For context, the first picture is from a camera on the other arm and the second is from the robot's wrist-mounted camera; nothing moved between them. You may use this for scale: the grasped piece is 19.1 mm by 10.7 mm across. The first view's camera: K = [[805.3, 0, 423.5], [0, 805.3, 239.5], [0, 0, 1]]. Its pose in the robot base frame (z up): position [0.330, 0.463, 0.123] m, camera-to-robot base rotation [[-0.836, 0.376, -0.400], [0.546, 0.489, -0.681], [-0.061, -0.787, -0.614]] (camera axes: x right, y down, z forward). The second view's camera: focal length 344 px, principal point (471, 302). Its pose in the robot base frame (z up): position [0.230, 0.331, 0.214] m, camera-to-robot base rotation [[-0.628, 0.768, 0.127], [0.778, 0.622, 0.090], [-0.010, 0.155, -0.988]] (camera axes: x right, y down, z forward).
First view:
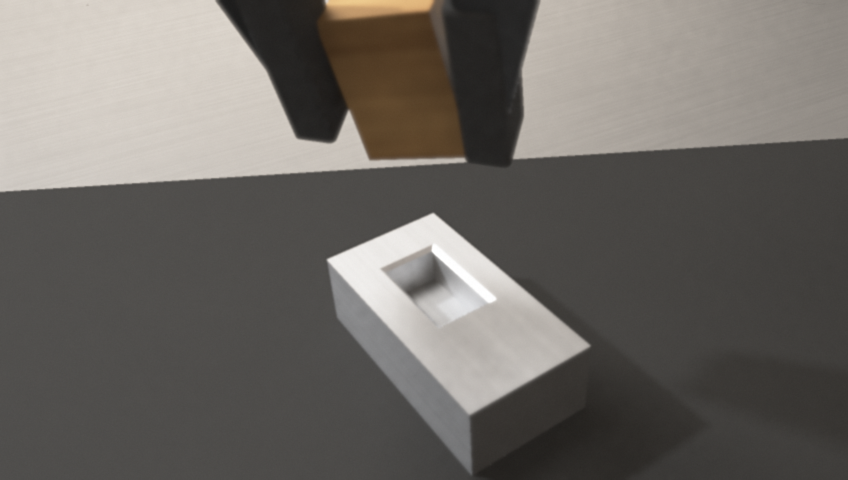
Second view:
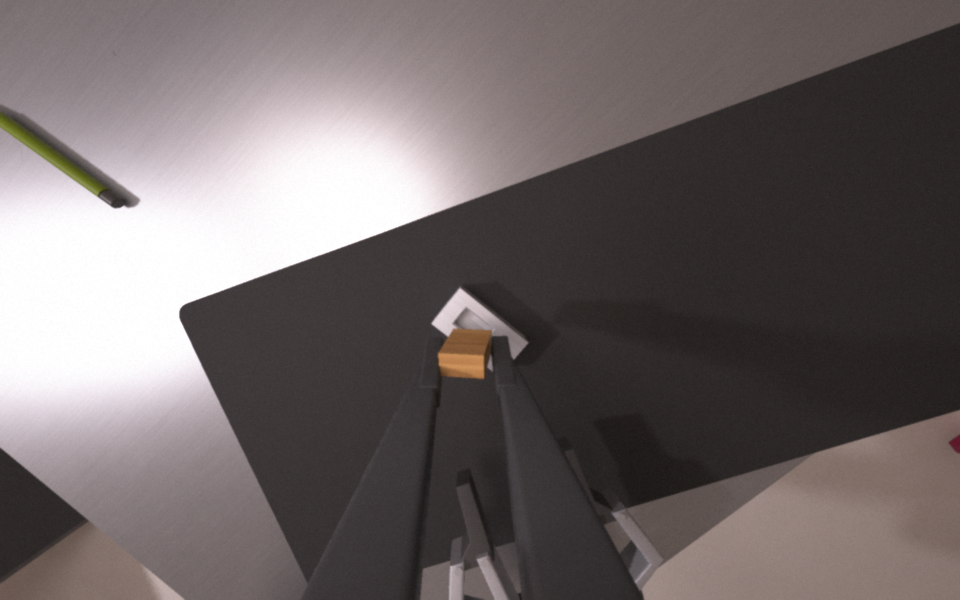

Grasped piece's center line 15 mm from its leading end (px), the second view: (467, 352)
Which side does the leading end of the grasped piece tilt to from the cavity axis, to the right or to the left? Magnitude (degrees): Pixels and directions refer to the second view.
9° right
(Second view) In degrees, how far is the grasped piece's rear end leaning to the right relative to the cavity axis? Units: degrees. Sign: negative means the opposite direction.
-9
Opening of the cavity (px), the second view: (473, 326)
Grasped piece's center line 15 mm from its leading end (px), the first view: (404, 69)
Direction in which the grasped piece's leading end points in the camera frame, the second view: [0.17, -0.30, 0.94]
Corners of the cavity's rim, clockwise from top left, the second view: (466, 308), (492, 329), (480, 344), (453, 323)
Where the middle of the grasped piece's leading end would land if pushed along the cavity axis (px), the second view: (473, 324)
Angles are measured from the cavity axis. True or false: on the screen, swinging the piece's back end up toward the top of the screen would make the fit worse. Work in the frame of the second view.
False
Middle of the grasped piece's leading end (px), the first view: (427, 140)
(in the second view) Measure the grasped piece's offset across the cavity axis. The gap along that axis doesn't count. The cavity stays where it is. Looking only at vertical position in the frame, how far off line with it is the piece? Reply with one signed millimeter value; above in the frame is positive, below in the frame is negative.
+1.2 mm
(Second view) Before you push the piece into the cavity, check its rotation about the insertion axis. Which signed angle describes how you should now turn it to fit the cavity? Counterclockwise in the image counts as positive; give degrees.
-40°
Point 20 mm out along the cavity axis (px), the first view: (430, 202)
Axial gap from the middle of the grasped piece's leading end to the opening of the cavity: 32.7 mm
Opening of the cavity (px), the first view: (435, 283)
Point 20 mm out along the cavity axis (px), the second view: (473, 335)
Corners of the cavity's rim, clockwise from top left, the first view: (385, 269), (432, 247), (489, 298), (439, 323)
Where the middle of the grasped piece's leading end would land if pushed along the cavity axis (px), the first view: (436, 279)
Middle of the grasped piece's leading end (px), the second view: (472, 339)
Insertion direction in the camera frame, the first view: [0.06, 0.79, 0.61]
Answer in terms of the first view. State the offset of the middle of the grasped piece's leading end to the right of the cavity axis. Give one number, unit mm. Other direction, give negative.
0.2
